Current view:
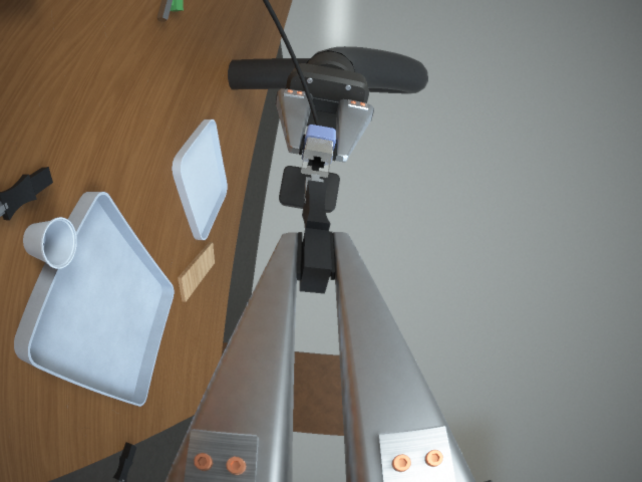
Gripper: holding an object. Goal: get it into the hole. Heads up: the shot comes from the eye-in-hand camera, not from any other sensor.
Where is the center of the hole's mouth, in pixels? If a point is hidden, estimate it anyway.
(316, 163)

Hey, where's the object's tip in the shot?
(314, 181)

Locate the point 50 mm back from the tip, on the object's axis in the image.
(314, 243)

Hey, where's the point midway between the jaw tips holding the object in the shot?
(315, 235)

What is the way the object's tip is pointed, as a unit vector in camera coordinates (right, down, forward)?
[-0.02, -0.67, 0.75]

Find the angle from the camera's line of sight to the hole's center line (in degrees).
27.7 degrees

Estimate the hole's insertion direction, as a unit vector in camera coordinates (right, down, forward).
[0.05, -0.66, 0.75]

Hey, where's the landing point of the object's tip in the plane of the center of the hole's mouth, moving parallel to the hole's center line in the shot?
(316, 165)

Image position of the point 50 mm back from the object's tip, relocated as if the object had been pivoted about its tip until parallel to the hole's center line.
(305, 242)

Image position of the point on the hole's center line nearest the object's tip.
(314, 179)

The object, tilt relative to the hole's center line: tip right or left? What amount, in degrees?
Left, 4.3 degrees

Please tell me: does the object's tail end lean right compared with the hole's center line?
Yes

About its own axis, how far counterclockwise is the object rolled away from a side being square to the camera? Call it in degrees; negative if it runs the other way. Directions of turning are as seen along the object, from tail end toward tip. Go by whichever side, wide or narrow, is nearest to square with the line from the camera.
-9.5

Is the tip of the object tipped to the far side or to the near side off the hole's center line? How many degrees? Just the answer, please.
Near side, 0.1 degrees

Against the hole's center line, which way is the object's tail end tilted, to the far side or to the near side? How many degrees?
Far side, 0.1 degrees

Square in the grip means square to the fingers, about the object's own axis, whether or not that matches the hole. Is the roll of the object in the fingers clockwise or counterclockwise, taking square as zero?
Clockwise

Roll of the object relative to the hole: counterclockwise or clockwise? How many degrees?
Clockwise, 0.2 degrees

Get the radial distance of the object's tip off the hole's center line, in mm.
1.4 mm
